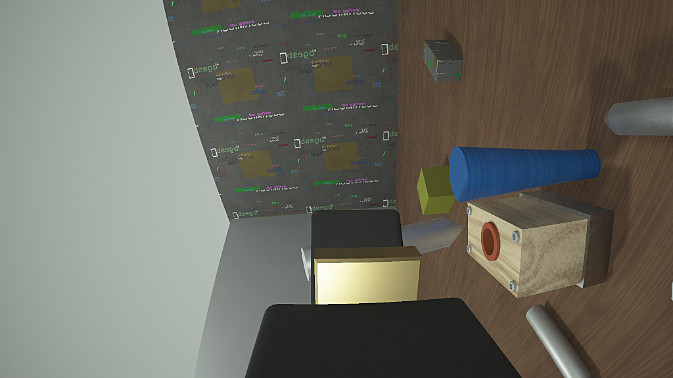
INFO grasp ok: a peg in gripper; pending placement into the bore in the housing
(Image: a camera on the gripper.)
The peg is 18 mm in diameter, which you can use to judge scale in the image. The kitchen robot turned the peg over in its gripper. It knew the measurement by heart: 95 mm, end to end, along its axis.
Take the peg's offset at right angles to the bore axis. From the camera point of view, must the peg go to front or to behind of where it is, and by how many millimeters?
To behind, 12 mm
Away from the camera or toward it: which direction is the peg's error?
Toward the camera.
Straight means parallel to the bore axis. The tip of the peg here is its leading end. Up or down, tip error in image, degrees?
Up 7.3°
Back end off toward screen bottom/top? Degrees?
Toward screen bottom, 7.3°
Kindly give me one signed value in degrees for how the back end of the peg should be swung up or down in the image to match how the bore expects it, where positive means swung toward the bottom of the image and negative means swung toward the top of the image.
-7.3°
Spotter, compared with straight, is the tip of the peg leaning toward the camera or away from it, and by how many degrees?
Away from the camera, 12.9°
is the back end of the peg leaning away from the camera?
no
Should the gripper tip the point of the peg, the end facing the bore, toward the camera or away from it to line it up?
Toward the camera
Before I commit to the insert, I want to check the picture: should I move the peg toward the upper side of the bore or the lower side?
Move it toward the lower side in the picture.
